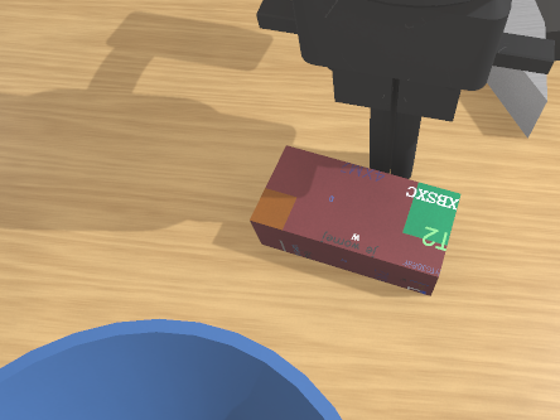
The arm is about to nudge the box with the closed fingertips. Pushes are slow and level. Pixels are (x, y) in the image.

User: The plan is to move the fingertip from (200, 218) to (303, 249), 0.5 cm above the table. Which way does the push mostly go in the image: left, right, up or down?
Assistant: right

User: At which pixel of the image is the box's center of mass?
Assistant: (357, 220)

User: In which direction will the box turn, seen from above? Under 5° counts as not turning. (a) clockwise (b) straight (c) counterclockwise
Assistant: c
